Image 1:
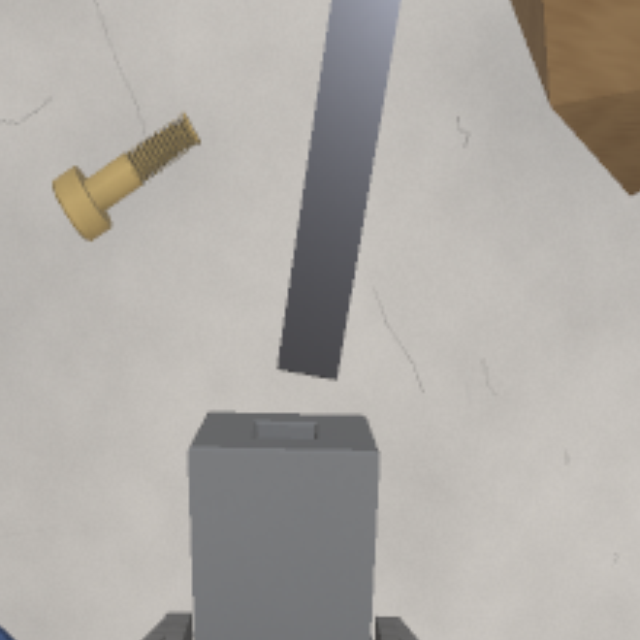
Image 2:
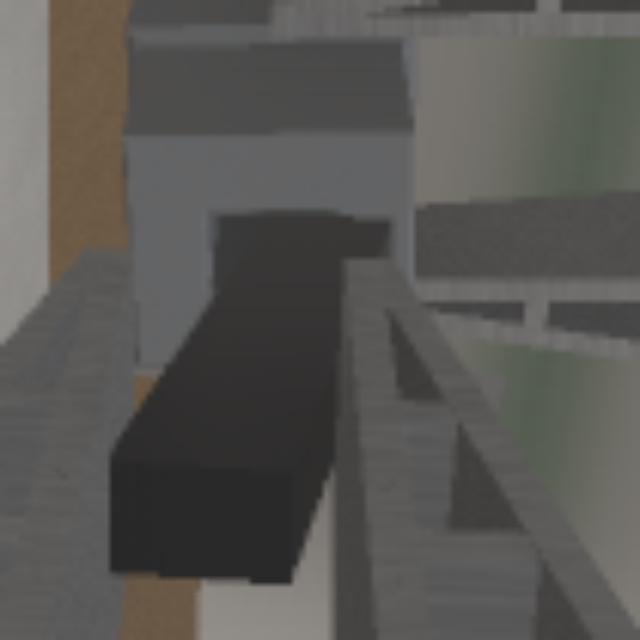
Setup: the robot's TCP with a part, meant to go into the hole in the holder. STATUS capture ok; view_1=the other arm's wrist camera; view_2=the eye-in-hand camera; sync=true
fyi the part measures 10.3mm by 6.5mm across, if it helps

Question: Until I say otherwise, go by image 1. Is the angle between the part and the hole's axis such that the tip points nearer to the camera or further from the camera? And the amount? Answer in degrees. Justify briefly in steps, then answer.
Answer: If it were straight, the part would be seen about 83° from end-on
It's seen about 91° from end-on
Its tail end leans 91 - 83 = 8° further from the camera, so its tip points nearer to the camera
Final answer: 8° nearer
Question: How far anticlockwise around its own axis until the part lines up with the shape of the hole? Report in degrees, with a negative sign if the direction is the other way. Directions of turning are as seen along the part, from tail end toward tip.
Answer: 2
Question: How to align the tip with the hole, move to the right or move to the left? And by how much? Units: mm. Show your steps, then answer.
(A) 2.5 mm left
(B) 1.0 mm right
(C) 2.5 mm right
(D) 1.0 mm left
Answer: Tip at (307, 374), hole at (285, 429)
Gap along the axis ≈ 6.8 mm
Pushed straight in, it lands at (306, 437)
Its miss has a component of 21.0 px to the right
Scale that way ≈ 8.57 px/mm
Offset = 21.0 / 8.57 = 2.5 mm
Final answer: A
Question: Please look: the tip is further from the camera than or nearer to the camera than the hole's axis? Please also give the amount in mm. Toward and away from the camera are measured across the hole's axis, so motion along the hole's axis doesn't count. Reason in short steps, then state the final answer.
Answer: Image 1: tip at (307, 374), hole at (285, 429)
Image 2: tip at (330, 255), hole at (271, 254)
Let g be the gap along the axis, d the offset away from image 1's camera, and s the offset to the right in image 1
s ≈ 2.5 mm
In image 1 it looks 5.8 mm out along the axis: 0.99 g + 0.17 d = 5.8
In image 2 it looks 4.9 mm across the axis (right is positive): -1.0 d - 0.06 s = 4.9
Solving: g = 6.7 mm, d = -5.1 mm
Final answer: 5.1 mm nearer
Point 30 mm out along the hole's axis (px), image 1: (287, 132)
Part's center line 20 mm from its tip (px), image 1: (339, 172)
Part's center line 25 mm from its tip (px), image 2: (290, 335)
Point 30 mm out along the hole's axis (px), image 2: (266, 407)
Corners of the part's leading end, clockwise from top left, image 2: (269, 212), (394, 218), (391, 297), (268, 291)
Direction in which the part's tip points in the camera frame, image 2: [0.12, -0.36, 0.92]
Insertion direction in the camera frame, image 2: [-0.01, -0.50, 0.87]
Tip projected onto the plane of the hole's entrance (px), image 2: (329, 225)
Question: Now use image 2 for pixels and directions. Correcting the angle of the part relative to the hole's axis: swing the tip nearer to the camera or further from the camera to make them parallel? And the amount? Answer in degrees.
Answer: 9° nearer
